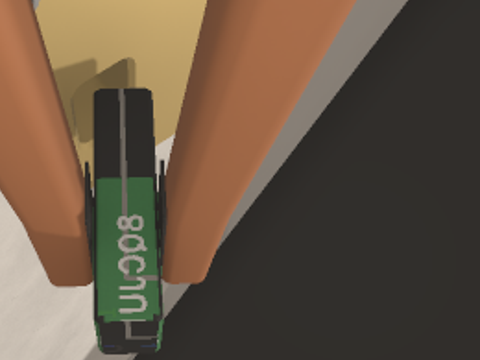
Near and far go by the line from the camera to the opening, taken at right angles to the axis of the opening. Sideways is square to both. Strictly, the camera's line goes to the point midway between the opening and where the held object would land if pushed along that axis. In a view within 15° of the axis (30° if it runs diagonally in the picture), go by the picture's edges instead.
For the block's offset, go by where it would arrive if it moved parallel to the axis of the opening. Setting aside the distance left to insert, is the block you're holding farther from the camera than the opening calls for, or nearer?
Nearer

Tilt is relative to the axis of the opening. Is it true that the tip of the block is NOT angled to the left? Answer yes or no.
yes

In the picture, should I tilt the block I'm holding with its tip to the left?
Yes

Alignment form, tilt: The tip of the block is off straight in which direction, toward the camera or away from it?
The tip is off straight by 17.6° away from the camera.

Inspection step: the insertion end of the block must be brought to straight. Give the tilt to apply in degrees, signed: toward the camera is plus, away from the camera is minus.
17.6°
